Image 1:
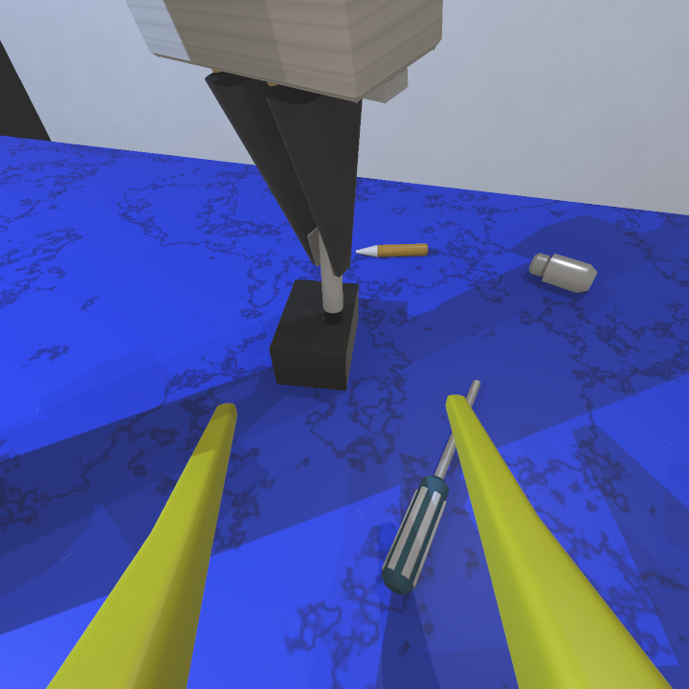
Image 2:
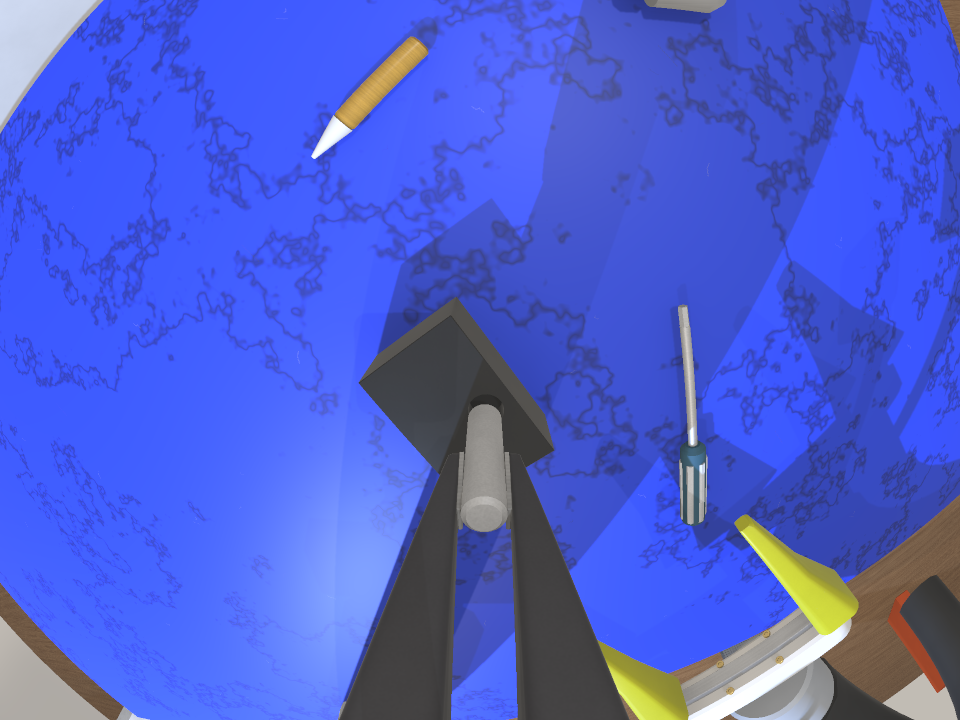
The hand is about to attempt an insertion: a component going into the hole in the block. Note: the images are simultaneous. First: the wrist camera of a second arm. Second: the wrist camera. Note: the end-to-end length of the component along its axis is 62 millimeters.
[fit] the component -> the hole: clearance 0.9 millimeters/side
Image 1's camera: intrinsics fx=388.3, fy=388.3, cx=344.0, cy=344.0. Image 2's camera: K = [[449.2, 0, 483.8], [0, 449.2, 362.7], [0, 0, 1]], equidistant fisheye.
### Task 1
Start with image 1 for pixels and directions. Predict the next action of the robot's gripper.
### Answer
Shift the component 1 mm closer to the camera. Then guide it straight in.
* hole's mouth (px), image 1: [333, 317]
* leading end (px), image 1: [333, 308]
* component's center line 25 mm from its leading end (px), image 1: [331, 277]
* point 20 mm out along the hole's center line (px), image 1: [332, 293]
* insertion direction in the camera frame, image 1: [0.01, 0.71, 0.71]
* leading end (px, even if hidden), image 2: [484, 417]
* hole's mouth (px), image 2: [485, 410]
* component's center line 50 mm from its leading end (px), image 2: [484, 492]
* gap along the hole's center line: 7 mm
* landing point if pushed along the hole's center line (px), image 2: [484, 409]
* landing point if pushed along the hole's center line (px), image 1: [333, 316]
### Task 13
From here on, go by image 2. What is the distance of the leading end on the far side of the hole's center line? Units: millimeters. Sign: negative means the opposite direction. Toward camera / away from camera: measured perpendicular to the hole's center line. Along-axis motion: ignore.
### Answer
-1
